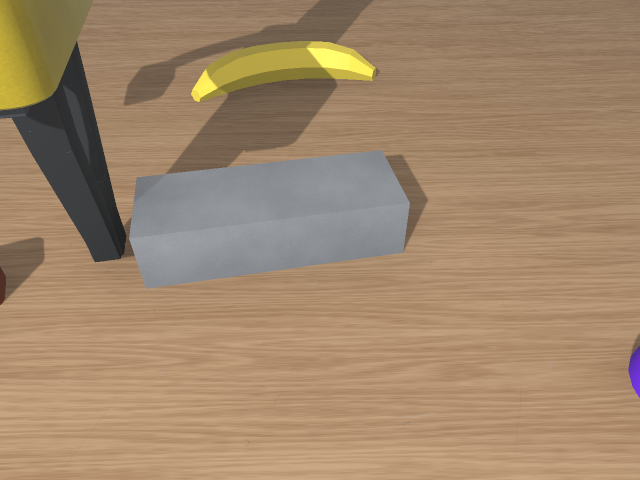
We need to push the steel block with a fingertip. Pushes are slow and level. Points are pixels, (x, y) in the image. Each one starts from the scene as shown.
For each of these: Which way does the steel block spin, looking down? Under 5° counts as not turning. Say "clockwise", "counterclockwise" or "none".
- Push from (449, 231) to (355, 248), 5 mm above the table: clockwise
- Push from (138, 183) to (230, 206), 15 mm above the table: counterclockwise
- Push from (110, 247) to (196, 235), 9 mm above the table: none
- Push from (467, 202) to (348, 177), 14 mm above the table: counterclockwise
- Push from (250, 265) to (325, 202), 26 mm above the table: counterclockwise
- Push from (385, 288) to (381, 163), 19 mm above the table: counterclockwise
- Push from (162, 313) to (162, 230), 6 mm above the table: clockwise
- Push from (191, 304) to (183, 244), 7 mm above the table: clockwise
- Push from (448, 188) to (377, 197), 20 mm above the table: none
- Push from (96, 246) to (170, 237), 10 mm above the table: none
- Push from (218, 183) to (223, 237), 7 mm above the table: counterclockwise
